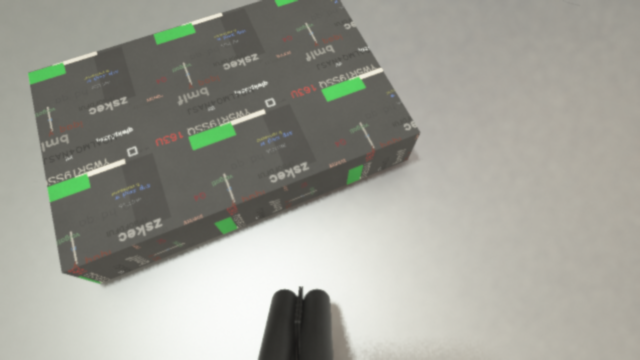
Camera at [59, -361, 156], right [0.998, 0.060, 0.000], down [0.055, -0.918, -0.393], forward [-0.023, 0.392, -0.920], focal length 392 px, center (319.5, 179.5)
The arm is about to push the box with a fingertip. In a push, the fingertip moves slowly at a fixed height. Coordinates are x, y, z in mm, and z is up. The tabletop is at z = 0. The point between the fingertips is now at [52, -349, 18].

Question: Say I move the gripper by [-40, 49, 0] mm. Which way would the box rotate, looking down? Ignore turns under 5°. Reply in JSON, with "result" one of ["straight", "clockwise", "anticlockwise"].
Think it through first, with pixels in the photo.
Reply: The push goes from [301, 309] to [207, 169].
In the photo, it goes mostly up.
The center of mass is at [224, 117]. Projected to the push's height, it's at [220, 109].
The push's line passes left of the center of mass.
Pushing up, left of the center of mass, turns it clockwise.
Answer: {"result": "clockwise"}
